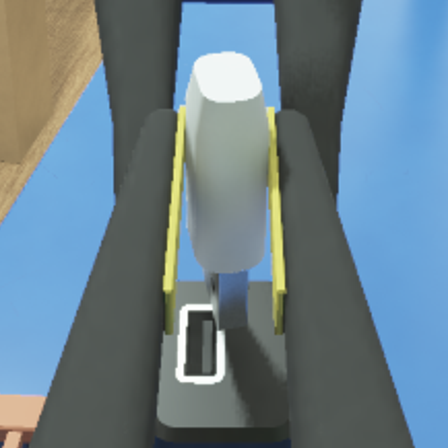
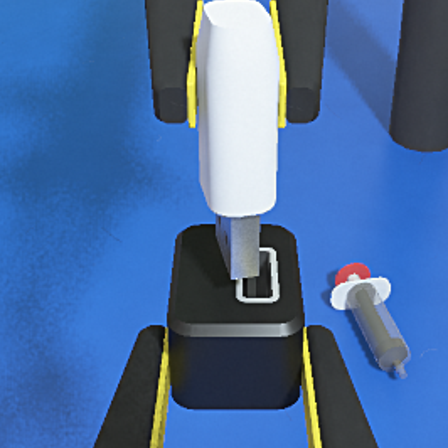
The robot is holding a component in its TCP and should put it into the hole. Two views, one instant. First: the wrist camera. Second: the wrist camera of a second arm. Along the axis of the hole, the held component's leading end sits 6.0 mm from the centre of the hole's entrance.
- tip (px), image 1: x=224, y=298
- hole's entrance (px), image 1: x=201, y=342
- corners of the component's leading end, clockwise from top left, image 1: x=202, y=271, x=230, y=267, x=247, y=326, x=217, y=332
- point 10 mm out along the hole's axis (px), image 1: x=201, y=293
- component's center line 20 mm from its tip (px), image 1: x=225, y=195
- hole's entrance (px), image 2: x=256, y=273
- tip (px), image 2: x=236, y=255
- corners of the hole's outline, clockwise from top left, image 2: x=242, y=251, x=270, y=251, x=272, y=297, x=242, y=297
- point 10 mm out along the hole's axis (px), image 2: x=257, y=224
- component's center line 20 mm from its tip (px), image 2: x=236, y=146
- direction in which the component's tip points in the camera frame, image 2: [0.00, 0.87, 0.50]
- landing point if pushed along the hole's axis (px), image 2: x=236, y=285
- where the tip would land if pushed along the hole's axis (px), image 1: x=223, y=326
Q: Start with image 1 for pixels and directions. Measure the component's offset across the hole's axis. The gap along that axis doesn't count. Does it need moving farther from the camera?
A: No.
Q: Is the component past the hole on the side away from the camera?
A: Yes
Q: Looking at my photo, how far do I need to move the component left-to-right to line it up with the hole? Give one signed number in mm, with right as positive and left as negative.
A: -3.4 mm
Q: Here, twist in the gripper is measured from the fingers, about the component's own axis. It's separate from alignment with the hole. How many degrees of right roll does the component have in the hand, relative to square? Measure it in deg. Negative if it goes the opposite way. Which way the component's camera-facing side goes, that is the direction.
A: +12
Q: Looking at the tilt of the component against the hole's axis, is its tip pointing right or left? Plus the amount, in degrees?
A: 0°
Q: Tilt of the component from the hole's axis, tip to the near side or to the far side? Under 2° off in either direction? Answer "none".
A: none
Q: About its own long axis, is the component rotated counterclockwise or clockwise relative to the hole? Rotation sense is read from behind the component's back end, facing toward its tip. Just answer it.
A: counterclockwise
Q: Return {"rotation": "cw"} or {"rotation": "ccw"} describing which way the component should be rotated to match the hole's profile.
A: {"rotation": "cw"}
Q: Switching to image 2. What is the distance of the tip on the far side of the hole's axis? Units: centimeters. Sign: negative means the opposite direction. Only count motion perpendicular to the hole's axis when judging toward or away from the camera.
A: -0.30
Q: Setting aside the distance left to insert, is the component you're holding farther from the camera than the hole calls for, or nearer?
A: Nearer
